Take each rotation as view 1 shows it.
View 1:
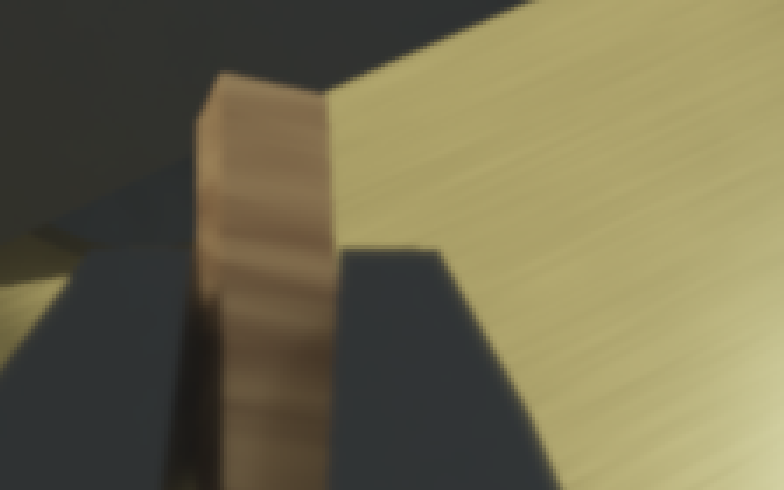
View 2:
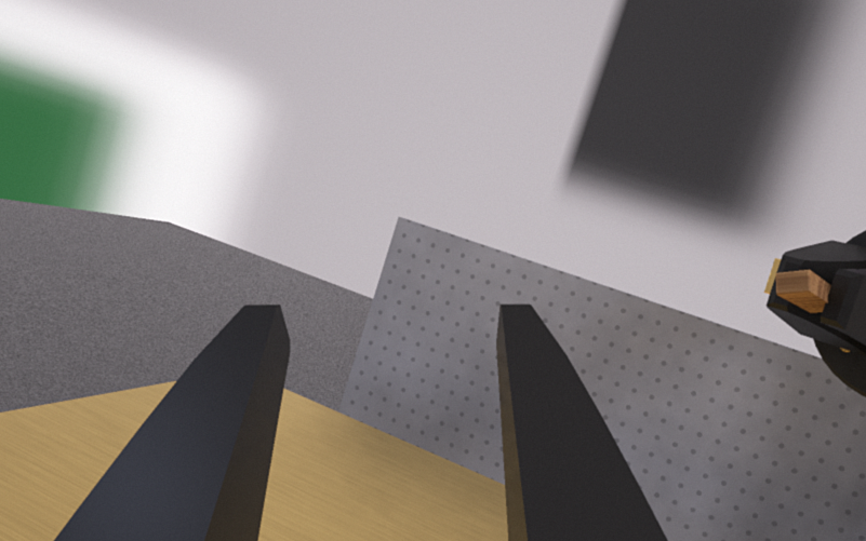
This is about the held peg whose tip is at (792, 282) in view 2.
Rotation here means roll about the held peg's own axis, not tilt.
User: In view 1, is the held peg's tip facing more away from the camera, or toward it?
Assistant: away
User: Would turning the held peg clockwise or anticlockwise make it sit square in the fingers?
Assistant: anticlockwise
